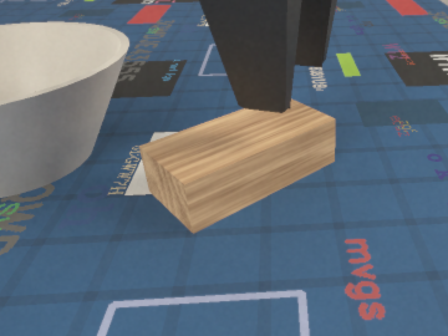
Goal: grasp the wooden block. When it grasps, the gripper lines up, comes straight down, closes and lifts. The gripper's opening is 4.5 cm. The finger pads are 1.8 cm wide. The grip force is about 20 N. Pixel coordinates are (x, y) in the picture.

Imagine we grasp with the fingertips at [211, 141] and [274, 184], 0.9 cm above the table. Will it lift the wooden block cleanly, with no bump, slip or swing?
Yes
